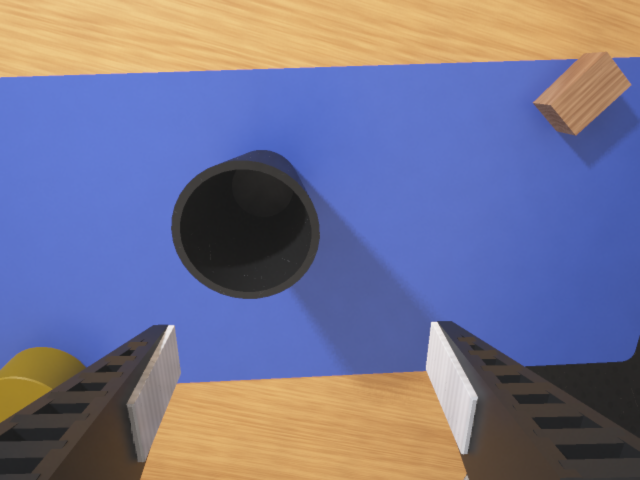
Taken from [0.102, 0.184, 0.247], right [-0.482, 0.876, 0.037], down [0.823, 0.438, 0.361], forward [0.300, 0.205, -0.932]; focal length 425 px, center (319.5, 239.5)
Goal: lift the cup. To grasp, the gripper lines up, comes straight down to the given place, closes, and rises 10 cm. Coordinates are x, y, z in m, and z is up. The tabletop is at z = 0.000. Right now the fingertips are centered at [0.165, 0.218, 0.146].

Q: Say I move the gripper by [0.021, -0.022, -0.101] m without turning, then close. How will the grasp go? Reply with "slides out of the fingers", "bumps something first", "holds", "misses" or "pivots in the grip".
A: holds

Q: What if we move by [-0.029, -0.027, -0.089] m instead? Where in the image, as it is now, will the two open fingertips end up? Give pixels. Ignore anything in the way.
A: [199, 154] and [358, 154]

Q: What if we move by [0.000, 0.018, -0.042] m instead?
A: [253, 301] and [436, 299]

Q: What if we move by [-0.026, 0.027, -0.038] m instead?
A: [307, 260] and [500, 259]
